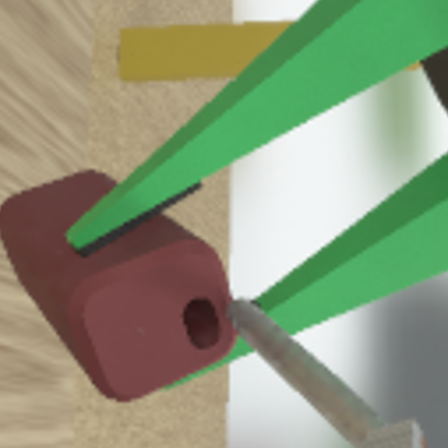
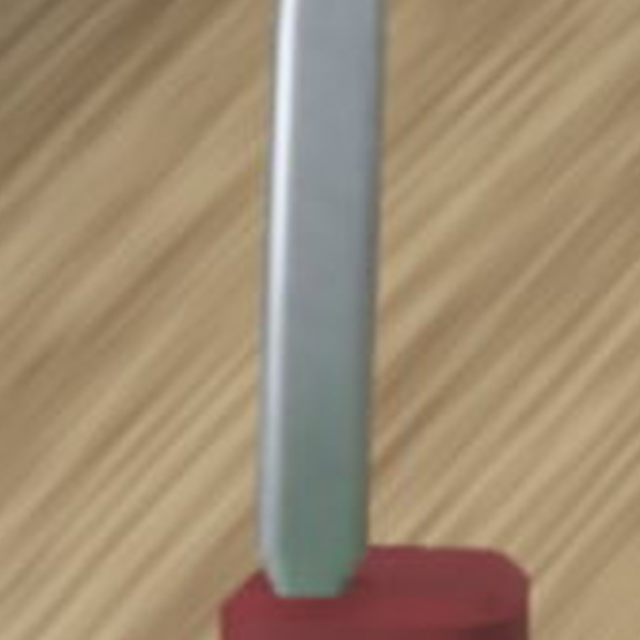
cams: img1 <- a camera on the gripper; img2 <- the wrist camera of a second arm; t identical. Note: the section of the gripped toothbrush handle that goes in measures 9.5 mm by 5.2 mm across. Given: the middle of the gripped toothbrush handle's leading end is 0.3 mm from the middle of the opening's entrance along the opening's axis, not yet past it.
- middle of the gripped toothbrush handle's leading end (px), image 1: x=238, y=312
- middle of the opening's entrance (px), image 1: x=202, y=323
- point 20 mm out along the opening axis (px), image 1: x=245, y=361
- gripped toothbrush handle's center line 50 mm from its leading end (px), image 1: x=354, y=419
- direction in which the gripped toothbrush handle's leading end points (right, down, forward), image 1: [-0.51, -0.26, 0.82]
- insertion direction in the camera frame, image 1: [-0.56, -0.27, 0.78]
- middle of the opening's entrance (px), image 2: x=335, y=581
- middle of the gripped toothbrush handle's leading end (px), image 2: x=310, y=593
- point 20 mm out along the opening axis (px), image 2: x=333, y=351
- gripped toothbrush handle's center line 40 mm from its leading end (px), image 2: x=327, y=110
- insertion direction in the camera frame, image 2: [0.00, 0.96, 0.26]
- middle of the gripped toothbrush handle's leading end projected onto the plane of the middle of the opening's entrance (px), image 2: x=310, y=597
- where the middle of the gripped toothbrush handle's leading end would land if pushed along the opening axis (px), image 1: x=238, y=312

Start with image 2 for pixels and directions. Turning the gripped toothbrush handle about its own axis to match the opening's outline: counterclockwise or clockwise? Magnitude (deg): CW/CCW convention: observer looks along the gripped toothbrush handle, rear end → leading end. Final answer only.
clockwise, 14 degrees

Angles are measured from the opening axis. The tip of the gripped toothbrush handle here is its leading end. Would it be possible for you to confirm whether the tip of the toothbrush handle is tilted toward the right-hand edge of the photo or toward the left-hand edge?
It is tilted toward the left-hand edge.

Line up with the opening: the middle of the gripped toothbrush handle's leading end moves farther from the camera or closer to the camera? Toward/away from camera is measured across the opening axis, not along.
farther

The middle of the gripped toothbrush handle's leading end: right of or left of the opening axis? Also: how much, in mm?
left, 2 mm

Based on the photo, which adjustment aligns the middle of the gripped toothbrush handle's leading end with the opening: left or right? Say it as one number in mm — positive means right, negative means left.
2

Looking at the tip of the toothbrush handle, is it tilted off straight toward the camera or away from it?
Toward

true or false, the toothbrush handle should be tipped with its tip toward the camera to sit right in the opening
false

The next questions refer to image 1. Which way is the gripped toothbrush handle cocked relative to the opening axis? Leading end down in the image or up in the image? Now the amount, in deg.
down, 1 degree
